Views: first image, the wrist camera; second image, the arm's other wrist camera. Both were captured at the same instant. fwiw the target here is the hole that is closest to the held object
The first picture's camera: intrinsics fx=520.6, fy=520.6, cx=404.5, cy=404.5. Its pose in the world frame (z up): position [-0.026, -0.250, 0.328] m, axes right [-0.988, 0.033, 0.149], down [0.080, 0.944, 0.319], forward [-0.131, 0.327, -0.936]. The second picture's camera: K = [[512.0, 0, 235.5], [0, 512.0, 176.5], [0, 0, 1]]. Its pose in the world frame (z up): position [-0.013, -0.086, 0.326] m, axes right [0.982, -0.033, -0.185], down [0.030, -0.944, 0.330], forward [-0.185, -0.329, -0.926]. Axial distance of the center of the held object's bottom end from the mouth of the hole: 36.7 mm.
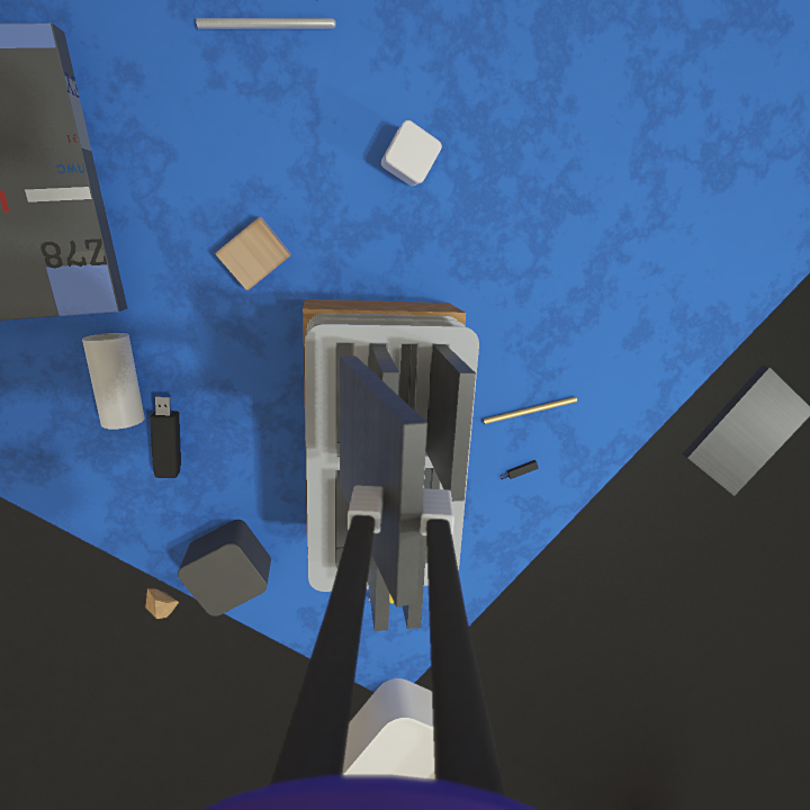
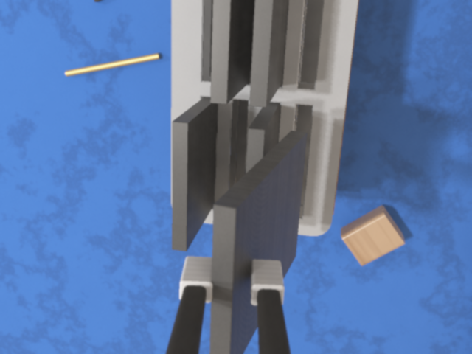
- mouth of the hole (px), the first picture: [345, 402]
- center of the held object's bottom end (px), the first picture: [347, 422]
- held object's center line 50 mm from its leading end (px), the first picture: [377, 469]
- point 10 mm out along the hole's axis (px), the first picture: [345, 408]
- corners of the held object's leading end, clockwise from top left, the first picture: [339, 356], [355, 355], [354, 482], [339, 484]
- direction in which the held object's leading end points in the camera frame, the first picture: [-0.32, -0.30, 0.90]
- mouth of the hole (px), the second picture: [299, 163]
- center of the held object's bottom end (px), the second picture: [293, 195]
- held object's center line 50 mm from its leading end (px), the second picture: [258, 245]
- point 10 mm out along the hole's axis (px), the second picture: [297, 170]
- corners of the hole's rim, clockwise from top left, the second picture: [295, 104], [312, 105], [301, 219], [286, 217]
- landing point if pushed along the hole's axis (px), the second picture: [299, 169]
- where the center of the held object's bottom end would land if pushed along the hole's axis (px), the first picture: [343, 396]

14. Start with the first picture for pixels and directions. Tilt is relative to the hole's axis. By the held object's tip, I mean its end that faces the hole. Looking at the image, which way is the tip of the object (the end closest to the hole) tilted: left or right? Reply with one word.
left

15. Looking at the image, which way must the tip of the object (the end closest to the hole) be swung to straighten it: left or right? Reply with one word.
right

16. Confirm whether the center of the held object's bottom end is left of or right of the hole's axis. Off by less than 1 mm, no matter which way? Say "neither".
neither

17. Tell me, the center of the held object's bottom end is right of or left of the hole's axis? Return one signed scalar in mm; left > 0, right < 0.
0.2

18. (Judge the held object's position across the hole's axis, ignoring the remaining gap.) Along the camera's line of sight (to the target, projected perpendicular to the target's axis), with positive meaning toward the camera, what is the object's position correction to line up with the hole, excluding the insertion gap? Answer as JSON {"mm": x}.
{"mm": -3.1}

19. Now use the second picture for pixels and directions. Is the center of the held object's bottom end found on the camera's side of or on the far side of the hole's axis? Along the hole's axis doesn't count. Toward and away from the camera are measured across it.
far side

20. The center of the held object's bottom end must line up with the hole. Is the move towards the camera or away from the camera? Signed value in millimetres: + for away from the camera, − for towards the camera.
-2.9
